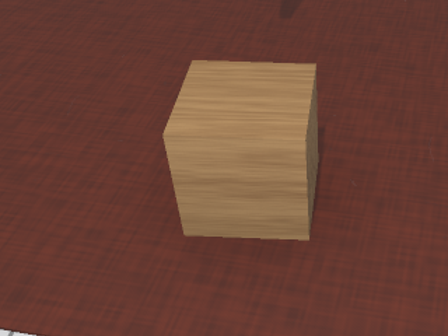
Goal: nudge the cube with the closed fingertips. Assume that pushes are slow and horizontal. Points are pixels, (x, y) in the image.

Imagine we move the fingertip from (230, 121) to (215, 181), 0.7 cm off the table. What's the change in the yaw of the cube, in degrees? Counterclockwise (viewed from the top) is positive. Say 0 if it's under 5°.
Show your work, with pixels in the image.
In the image, it goes mostly down.
The center of mass is at (250, 149). Projected to the push's height, it's at (254, 184).
The push's line passes left of the center of mass.
Pushing down, left of the center of mass, turns it counterclockwise.
Answer: 43
